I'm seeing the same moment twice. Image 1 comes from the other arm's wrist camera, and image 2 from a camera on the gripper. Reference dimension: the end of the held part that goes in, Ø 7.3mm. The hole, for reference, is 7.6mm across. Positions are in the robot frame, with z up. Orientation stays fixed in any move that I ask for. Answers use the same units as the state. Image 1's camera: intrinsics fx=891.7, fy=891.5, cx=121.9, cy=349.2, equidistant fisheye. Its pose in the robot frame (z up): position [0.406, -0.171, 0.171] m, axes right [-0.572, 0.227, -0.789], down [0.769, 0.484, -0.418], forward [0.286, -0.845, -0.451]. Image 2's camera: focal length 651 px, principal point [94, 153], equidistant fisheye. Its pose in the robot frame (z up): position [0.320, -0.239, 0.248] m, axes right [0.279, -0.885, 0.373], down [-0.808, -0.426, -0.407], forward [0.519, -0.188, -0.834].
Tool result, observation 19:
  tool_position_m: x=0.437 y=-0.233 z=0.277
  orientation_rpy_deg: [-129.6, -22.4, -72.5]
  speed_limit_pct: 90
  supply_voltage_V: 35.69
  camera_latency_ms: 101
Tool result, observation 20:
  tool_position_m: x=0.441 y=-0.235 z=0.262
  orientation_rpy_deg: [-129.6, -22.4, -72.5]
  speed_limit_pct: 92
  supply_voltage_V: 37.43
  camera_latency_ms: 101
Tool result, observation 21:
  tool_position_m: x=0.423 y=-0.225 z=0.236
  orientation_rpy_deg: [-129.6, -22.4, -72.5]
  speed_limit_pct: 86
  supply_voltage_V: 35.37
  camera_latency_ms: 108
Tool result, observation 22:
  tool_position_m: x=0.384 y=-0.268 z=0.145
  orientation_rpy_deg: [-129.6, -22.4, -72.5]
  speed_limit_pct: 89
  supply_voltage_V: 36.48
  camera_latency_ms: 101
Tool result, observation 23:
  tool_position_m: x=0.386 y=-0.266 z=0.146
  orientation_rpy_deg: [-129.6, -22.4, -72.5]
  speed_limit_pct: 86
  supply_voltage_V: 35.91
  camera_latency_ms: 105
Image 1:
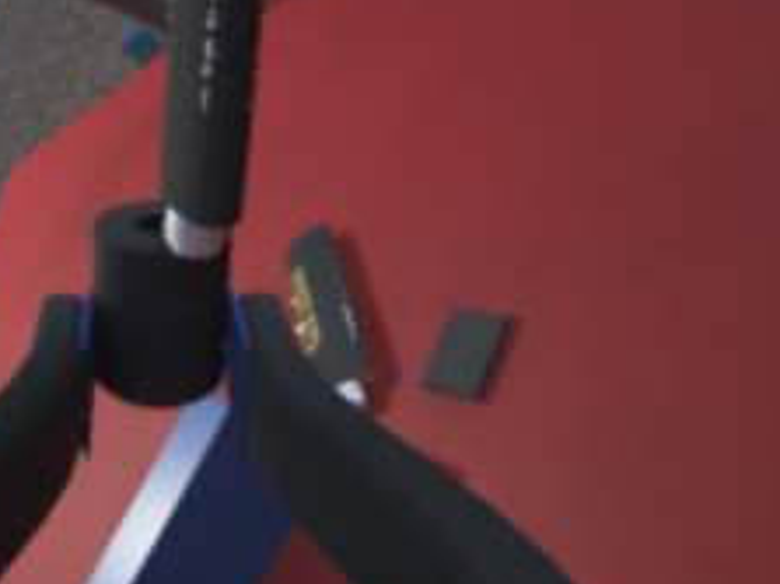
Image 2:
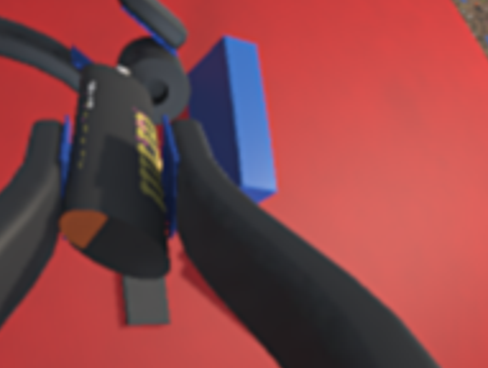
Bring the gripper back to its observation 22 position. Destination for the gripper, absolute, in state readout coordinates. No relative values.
x=0.384 y=-0.268 z=0.145
